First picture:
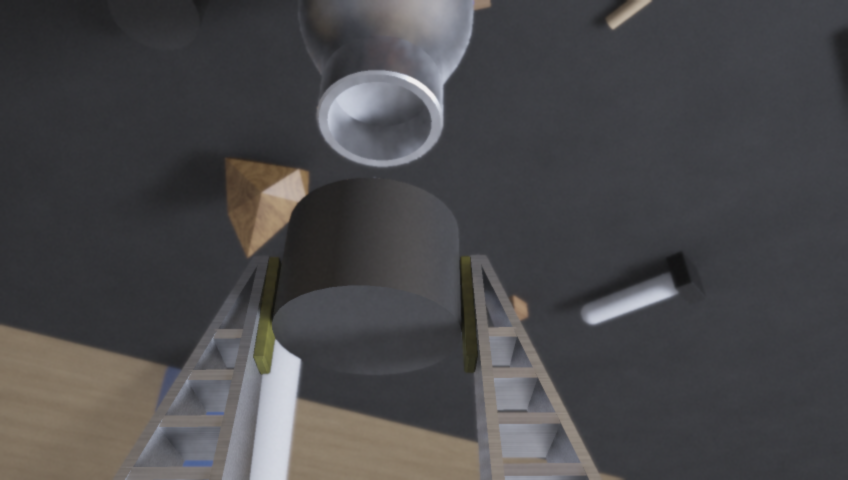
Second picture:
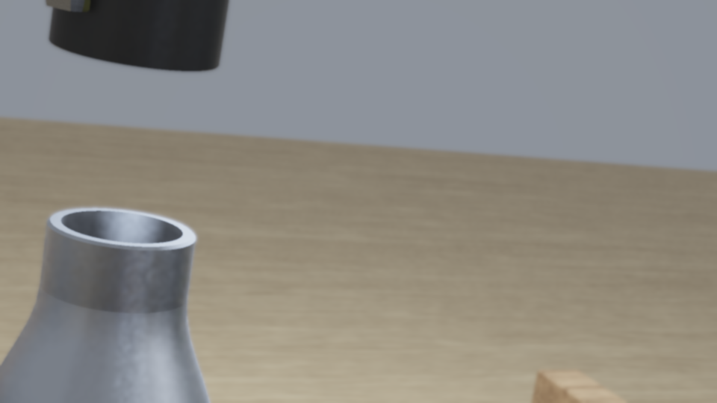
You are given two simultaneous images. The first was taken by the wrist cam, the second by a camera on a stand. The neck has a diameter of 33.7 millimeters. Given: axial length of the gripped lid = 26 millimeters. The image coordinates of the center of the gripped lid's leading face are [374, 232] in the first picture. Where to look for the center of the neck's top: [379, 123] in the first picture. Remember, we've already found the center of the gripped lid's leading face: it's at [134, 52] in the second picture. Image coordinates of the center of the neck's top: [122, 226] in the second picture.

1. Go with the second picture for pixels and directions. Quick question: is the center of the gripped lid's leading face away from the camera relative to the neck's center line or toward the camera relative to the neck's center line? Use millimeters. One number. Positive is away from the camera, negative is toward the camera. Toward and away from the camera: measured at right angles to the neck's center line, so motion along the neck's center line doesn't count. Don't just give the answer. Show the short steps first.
The second picture: leading end at [134, 52], neck at [122, 226]
The first picture: leading end at [374, 232], neck at [379, 123]
Let g be the gap along the axis, d the offset away from the second picture's camera, and s the offset to the right in the second picture
s ≈ -2.0 mm
In the second picture it looks 38.8 mm out along the axis: 0.97 g + 0.25 d = 38.8
In the first picture it looks 24.2 mm out along the axis: 0.67 g - 0.54 d + 0.51 s = 24.2
Solving: g = 39.4 mm, d = 2.2 mm
Final answer: 2.2

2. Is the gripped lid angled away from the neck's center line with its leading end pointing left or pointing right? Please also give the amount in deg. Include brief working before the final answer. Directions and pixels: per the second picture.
Leading end at [134, 52]
10 mm back along its center line: [140, 8]
If it were straight, that would be at [140, 8]
The difference has a component of 0.8 px right
At about 4.58 px/mm, that's 0.8 / 4.58 = 0.2 mm
Its back end leans asin(0.2 / 10) = 1° that way, so its leading end points left
Final answer: left, 1°

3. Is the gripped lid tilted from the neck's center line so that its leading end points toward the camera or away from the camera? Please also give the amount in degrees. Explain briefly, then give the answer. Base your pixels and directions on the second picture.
If it were straight, the gripped lid would be seen about 83° from end-on
It's seen about 81° from end-on
Its back end leans 83 - 81 = 2° toward the camera, so its leading end points away from the camera
Final answer: away, 2°

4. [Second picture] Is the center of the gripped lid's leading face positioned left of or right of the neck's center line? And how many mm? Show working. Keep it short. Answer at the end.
Leading end at [134, 52], neck at [122, 226]
Gap along the axis ≈ 39.4 mm
Pushed straight on, it lands at [114, 223]
Its miss has a component of 8.8 px left
Scale that way ≈ 4.44 px/mm
Offset = 8.8 / 4.44 = 2.0 mm
Final answer: left, 2.0 mm
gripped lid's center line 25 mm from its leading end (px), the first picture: [367, 332]
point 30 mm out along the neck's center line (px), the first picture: [374, 209]
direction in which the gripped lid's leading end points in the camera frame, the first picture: [0.01, -0.81, 0.59]
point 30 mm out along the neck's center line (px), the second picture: [138, 97]
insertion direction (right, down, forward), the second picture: [-0.15, 0.97, 0.21]
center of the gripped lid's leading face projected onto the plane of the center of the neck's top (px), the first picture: [380, 115]

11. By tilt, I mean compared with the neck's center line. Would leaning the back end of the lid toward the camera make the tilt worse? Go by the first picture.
No

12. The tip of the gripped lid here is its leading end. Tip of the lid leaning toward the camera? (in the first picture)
Yes
